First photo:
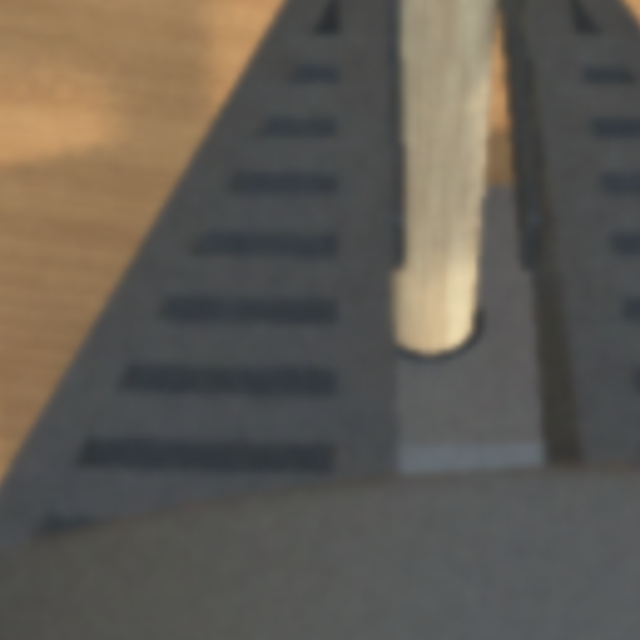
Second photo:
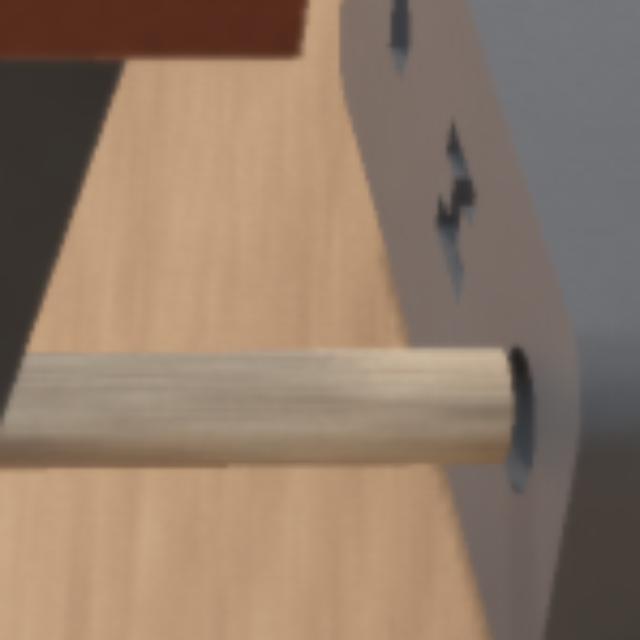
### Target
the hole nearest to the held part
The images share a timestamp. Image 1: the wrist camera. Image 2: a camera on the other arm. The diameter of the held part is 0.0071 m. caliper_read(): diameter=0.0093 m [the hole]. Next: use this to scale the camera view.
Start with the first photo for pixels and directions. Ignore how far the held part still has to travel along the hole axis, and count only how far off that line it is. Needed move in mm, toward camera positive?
-1.1 mm
